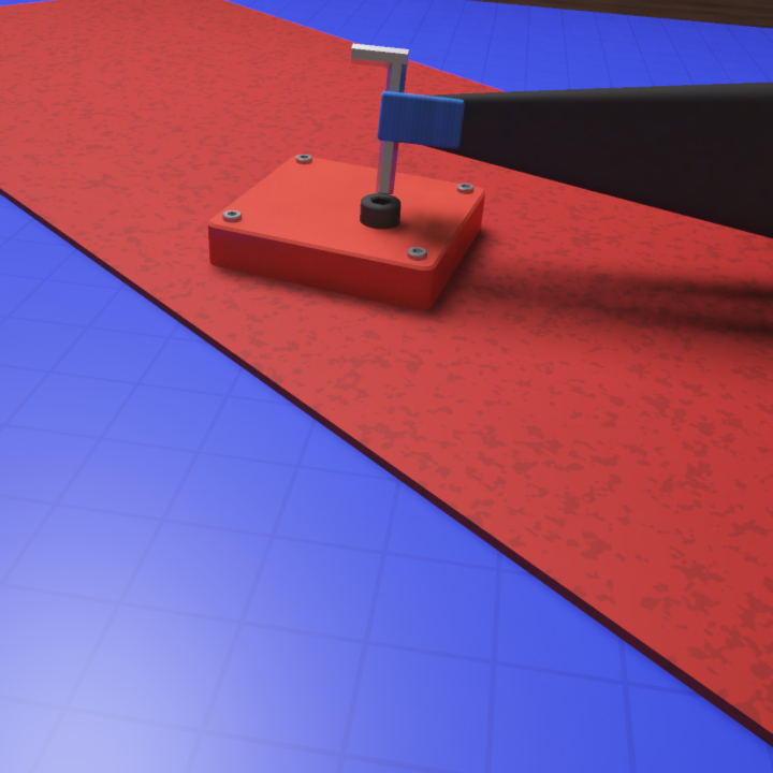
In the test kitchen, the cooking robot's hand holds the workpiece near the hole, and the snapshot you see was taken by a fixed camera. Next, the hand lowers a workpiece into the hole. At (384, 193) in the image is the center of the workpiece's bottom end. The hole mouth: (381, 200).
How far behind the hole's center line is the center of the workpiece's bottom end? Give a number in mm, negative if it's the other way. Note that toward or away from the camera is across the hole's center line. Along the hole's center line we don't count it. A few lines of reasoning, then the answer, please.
Lower end at (384, 193), hole at (381, 200)
Gap along the axis ≈ 1.6 mm
Pushed straight in, it lands at (383, 199)
Its miss has a component of 1.2 px away from the viewer
Scale that way ≈ 1.47 px/mm
Offset = 1.2 / 1.47 = 0.8 mm
So: 0.8

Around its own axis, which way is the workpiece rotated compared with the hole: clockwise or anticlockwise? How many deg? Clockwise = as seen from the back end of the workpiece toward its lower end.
Can't tell exactly from this view: probably between 12 degrees clockwise and 16 degrees anticlockwise. A closer look or another angle would help.

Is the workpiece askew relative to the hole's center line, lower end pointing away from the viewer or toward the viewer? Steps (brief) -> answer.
If it were straight, the workpiece would be seen about 68° from end-on
It's seen about 84° from end-on
Its back end leans 84 - 68 = 16° away from the viewer, so its lower end points toward the viewer
So: Toward

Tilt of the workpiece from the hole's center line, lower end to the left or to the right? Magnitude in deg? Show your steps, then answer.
Lower end at (384, 193)
30 mm back along its center line: (396, 72)
If it were straight, that would be at (391, 76)
The difference has a component of 4.9 px to the right
At about 4.04 px/mm, that's 4.9 / 4.04 = 1.2 mm
Its back end leans asin(1.2 / 30) = 2° that way, so its lower end points to the left
So: Left, 2 degrees
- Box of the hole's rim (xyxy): [371, 196, 390, 204]
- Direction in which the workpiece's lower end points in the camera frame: [-0.10, 0.95, 0.31]
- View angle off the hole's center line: 68 degrees
